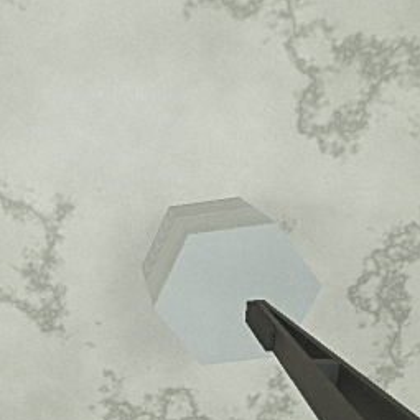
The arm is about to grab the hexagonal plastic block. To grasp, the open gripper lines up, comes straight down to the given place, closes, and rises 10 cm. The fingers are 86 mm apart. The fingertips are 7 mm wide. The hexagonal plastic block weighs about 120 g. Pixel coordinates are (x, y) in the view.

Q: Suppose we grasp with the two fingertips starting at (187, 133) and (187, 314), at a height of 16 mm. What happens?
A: A finger hits the hexagonal plastic block on the way in.
